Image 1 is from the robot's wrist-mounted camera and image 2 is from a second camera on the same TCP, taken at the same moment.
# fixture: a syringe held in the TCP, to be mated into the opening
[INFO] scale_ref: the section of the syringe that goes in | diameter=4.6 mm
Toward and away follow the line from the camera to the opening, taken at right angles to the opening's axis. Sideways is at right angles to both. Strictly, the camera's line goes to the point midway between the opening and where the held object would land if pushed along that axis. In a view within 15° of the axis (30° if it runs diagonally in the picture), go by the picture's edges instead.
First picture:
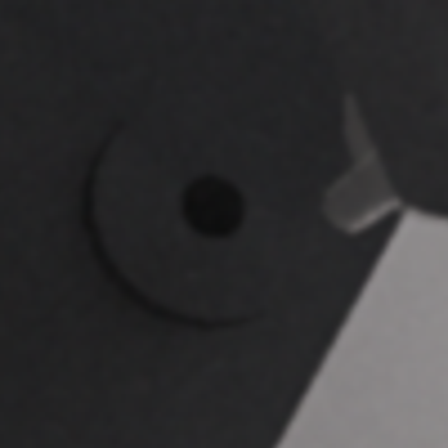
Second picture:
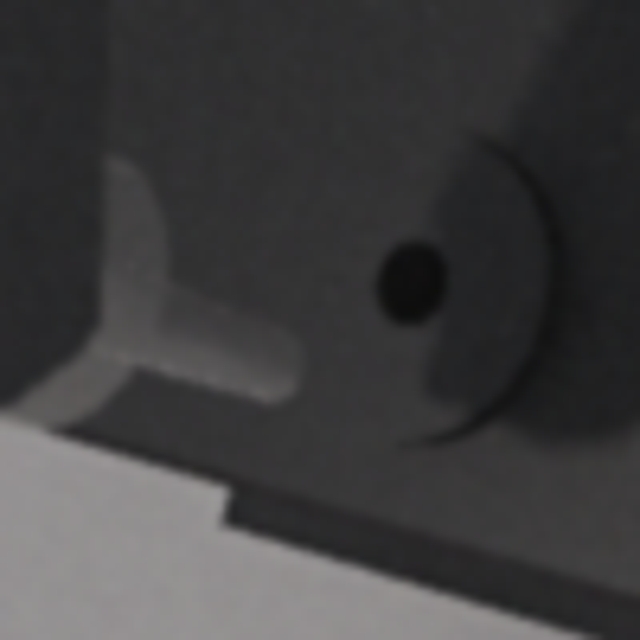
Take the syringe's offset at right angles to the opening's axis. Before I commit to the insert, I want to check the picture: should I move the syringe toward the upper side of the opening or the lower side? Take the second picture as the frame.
Move it toward the upper side in the picture.
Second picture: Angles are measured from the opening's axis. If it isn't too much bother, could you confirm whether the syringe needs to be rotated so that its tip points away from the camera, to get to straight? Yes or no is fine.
Yes
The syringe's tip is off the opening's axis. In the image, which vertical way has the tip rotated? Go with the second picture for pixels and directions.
Down
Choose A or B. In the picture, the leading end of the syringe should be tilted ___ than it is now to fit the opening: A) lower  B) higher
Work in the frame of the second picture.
B
